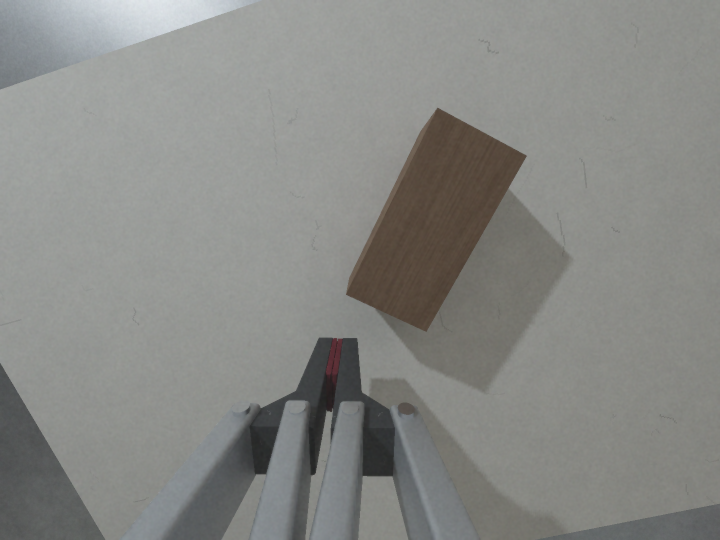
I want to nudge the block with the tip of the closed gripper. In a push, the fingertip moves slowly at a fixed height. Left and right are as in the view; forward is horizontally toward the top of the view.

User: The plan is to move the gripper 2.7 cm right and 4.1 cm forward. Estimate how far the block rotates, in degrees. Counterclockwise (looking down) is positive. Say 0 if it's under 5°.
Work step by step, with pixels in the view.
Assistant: The push goes from (338, 354) to (403, 261).
In the view, it goes mostly up.
The center of mass is at (423, 226).
The push's line passes through the center of mass.
Pushing up, through the center of mass, slides it with almost no turn.
Answer: 0
